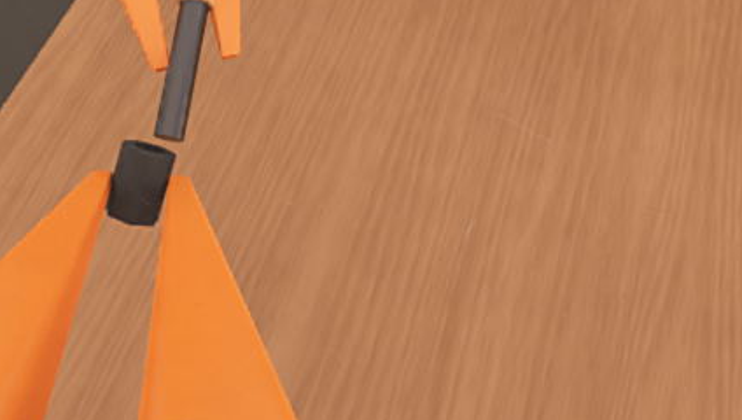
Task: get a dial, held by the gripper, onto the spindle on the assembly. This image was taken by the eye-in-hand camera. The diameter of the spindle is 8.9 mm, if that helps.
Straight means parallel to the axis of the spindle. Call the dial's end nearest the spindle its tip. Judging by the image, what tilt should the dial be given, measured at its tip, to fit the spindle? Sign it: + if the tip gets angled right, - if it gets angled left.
-4°
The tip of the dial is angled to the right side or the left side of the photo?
It is angled to the right side.
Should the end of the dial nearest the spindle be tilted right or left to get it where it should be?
left
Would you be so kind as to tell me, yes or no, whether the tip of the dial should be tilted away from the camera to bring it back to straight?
Yes
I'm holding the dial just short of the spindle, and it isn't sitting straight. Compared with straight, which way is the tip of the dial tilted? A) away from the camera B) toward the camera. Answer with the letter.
B
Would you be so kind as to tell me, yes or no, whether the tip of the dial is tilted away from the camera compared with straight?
No
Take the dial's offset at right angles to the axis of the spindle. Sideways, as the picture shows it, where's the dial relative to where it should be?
Too far left
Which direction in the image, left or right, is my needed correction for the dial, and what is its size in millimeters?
Right, 4.7 mm
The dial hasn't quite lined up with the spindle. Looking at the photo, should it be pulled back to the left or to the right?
It should be pulled back to the right.
